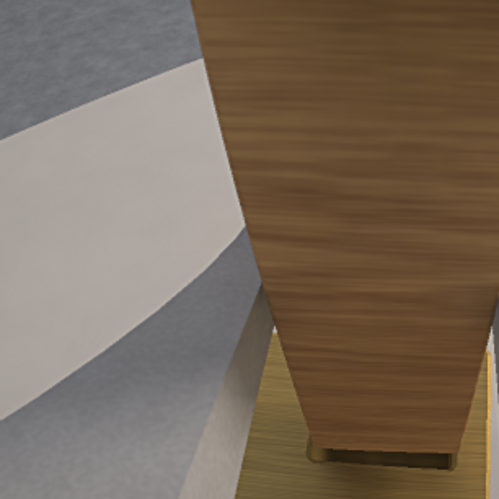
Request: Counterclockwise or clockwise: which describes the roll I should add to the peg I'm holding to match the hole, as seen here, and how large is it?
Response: Clockwise, 2°.

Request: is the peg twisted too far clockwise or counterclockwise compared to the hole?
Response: counterclockwise

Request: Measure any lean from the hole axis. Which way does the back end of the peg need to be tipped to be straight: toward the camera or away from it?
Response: The back end needs to be tipped away from the camera.

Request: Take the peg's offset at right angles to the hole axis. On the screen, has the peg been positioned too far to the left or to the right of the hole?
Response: It has been positioned too far to the right.
